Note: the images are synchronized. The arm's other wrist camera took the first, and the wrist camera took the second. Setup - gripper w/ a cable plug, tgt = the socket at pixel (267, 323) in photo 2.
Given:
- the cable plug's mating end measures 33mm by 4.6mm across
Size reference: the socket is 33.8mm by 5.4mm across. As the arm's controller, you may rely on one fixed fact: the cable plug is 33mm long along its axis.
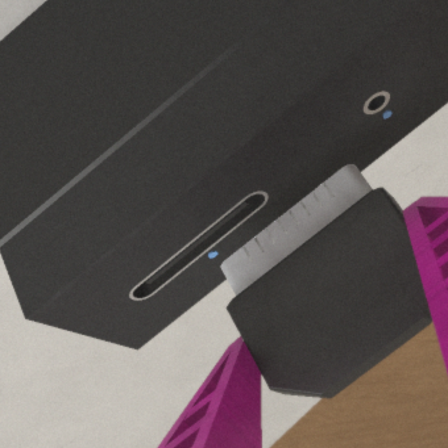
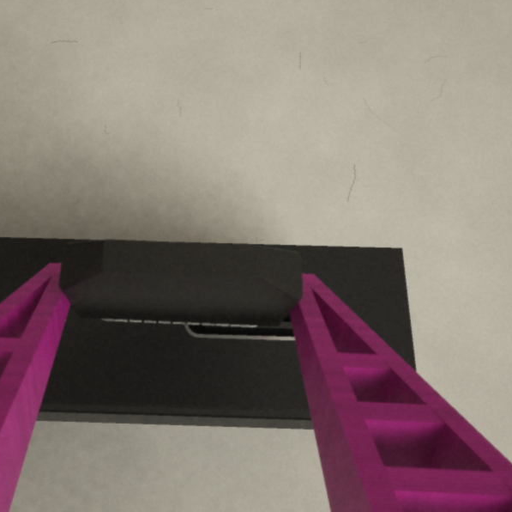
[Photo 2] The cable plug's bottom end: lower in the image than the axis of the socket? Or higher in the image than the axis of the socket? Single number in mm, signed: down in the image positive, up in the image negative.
-0.6
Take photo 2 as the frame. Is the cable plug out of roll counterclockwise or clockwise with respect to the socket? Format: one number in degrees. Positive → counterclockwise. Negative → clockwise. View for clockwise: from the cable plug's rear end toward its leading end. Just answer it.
-1
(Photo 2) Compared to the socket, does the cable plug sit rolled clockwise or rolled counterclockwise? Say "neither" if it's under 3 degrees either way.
neither
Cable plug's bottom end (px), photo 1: (287, 217)
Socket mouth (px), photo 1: (198, 246)
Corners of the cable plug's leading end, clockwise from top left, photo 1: (217, 264), (349, 161), (358, 169), (229, 270)
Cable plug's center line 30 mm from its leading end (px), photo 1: (367, 343)
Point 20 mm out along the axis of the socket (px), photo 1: (242, 327)
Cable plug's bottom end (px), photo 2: (179, 312)
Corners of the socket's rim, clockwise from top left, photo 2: (189, 309), (345, 313), (347, 338), (188, 334)
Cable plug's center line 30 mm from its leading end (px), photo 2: (181, 265)
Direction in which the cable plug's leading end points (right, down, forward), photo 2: [0.00, 0.33, 0.94]
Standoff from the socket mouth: 7.5 mm
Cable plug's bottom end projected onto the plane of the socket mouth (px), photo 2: (179, 321)
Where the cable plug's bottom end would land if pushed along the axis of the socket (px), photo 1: (270, 188)
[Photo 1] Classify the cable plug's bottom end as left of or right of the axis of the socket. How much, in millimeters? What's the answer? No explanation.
Right, 18.0 mm
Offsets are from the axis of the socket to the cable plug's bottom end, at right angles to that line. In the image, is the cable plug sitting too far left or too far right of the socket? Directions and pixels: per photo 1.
Right
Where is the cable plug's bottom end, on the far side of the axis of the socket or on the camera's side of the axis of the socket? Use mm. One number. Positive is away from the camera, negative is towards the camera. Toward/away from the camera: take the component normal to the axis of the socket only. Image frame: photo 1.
-5.3
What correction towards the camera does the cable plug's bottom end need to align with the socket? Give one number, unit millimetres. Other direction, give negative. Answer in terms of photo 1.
-5.3
